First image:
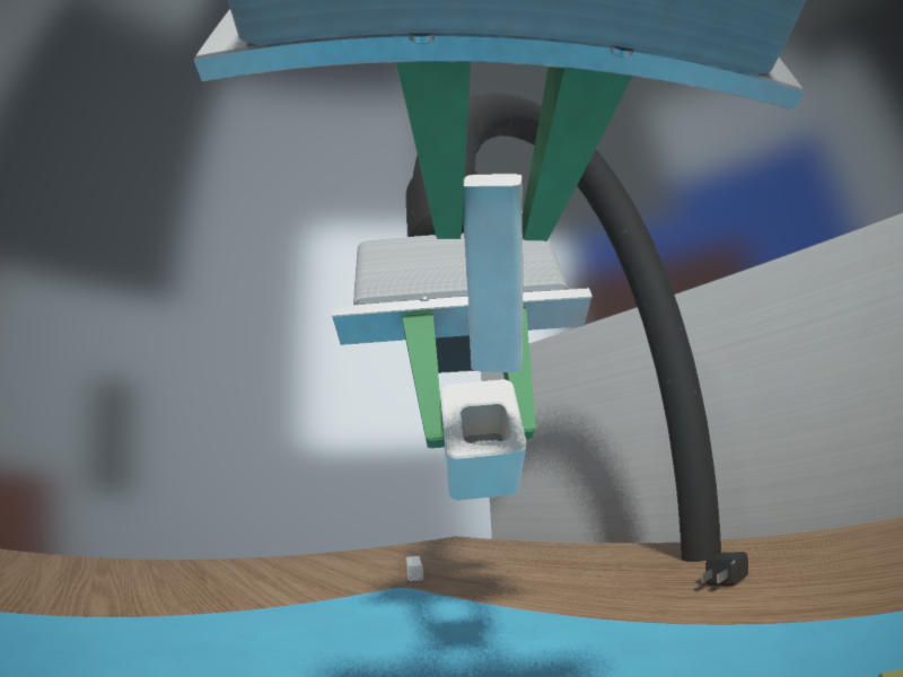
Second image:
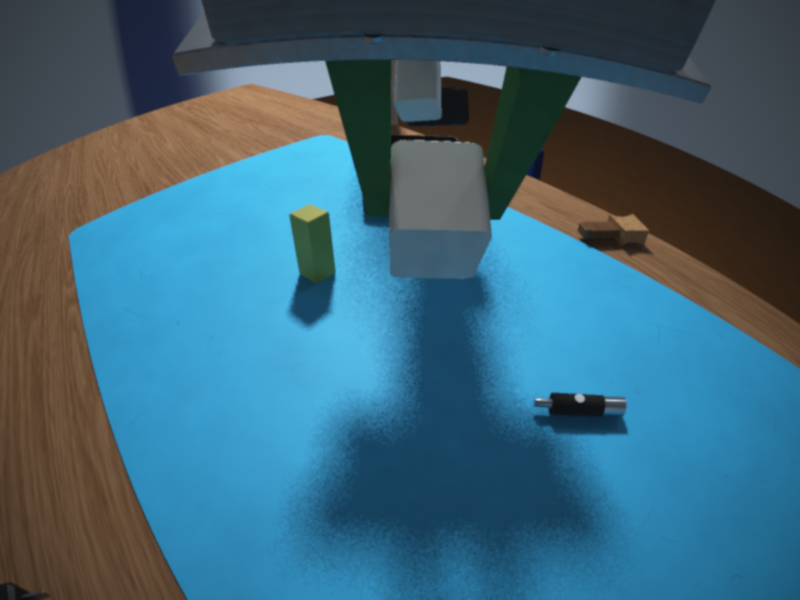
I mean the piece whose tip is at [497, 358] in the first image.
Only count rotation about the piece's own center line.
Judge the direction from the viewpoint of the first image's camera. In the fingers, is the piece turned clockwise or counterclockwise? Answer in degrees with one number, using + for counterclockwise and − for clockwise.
-10

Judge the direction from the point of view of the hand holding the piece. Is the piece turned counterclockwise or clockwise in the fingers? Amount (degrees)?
clockwise, 10°

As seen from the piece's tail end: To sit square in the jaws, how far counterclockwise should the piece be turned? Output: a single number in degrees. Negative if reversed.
10

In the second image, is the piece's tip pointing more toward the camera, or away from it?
toward
